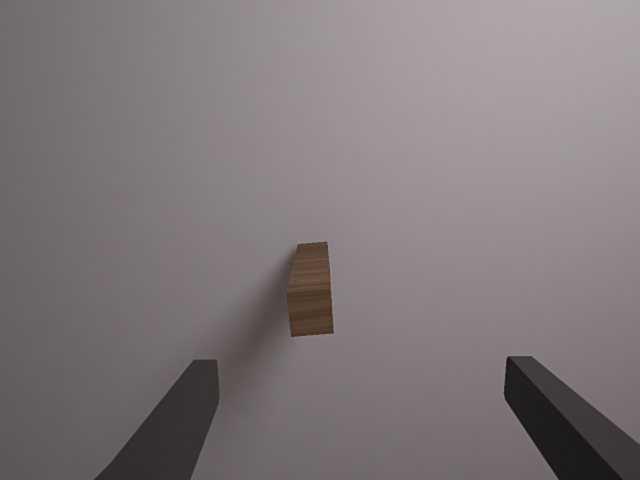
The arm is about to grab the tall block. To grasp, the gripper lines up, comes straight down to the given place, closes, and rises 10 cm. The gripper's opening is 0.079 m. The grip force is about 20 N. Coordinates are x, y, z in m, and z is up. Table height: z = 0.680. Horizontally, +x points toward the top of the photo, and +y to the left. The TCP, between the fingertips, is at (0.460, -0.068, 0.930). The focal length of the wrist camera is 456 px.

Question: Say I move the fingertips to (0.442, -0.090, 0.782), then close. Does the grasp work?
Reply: No
